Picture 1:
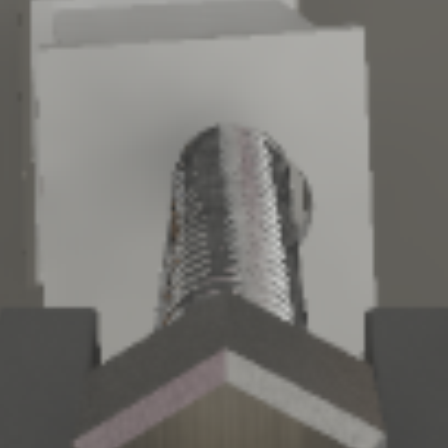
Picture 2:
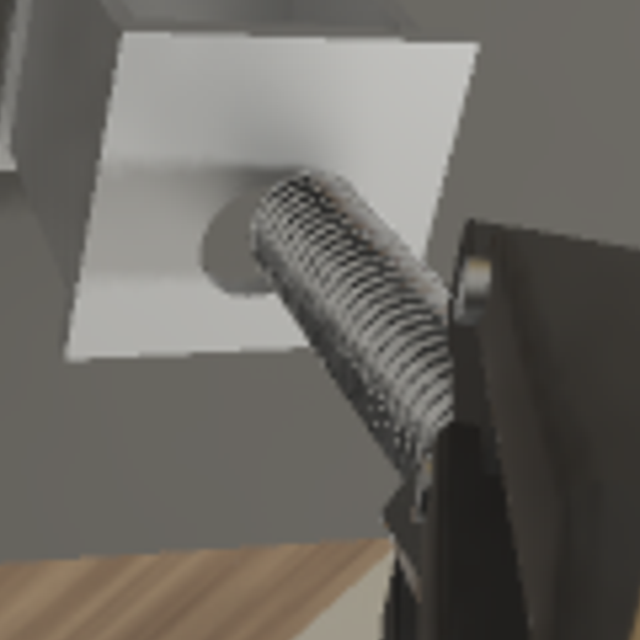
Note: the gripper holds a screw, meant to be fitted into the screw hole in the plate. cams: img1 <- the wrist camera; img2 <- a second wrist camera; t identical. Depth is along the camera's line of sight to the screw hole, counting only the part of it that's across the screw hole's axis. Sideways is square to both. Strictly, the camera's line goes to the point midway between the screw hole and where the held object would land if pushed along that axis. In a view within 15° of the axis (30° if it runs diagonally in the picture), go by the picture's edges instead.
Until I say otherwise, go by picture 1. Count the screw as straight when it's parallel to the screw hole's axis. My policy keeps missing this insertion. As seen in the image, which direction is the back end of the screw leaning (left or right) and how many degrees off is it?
Left, 10 degrees

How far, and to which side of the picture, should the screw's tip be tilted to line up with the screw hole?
10° to the left

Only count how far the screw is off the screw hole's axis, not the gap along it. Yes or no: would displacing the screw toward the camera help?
No

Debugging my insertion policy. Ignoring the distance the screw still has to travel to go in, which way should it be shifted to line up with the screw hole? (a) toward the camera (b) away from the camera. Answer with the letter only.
b
